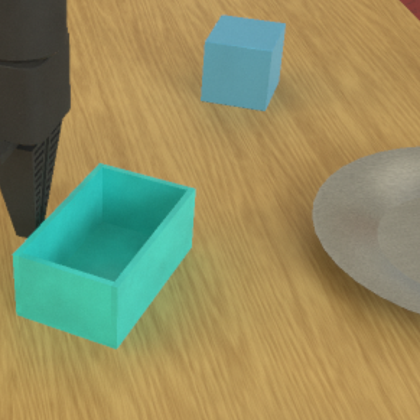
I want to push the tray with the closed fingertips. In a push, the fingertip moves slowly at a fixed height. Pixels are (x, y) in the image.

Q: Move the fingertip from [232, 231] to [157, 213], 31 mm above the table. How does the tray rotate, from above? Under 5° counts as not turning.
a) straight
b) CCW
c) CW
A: b
